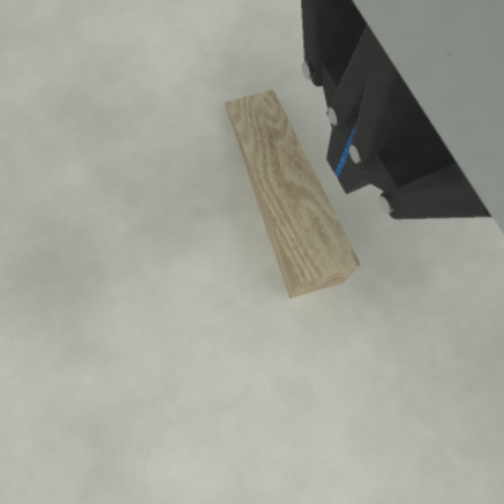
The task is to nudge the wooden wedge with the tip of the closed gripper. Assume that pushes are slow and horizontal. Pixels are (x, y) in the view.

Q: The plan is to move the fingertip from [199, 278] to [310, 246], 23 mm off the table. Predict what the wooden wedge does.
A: It slides, and turns counterclockwise by about 25° (seen from above).
